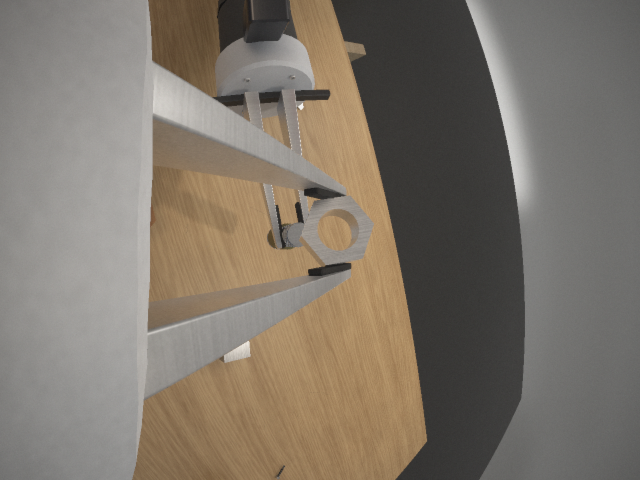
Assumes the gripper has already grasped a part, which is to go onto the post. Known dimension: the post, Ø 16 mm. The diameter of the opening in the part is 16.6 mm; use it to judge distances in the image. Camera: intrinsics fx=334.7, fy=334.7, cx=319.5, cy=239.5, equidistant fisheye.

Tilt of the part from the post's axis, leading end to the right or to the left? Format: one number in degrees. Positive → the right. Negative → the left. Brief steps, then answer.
Leading end at (332, 234)
10 mm back along its center line: (336, 230)
If it were straight, that would be at (340, 233)
The difference has a component of 3.4 px to the left
At about 2.36 px/mm, that's 3.4 / 2.36 = 1.4 mm
Its back end leans asin(1.4 / 10) = 8° that way, so its leading end points to the right
So: 8
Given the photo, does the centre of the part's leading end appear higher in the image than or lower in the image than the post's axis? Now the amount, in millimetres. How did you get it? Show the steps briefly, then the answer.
Leading end at (332, 234), post at (298, 234)
Gap along the axis ≈ 69.3 mm
Pushed straight on, it lands at (299, 238)
Its miss has a component of 3.5 px toward the bottom of the picture
Scale that way ≈ 1.59 px/mm
Offset = 3.5 / 1.59 = 2.2 mm
So: 2.2 mm lower
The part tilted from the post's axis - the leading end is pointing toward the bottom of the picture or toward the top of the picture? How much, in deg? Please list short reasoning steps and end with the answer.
Leading end at (332, 234)
10 mm back along its center line: (336, 230)
If it were straight, that would be at (340, 233)
The difference has a component of 3.0 px toward the top of the picture
At about 2.5 px/mm, that's 3.0 / 2.5 = 1.2 mm
Its back end leans asin(1.2 / 10) = 7° that way, so its leading end points toward the bottom of the picture
So: 7° down
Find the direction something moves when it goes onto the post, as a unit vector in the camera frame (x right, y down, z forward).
[-0.27, 0.02, 0.96]
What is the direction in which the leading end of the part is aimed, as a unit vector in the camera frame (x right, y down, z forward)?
[-0.13, 0.14, 0.98]
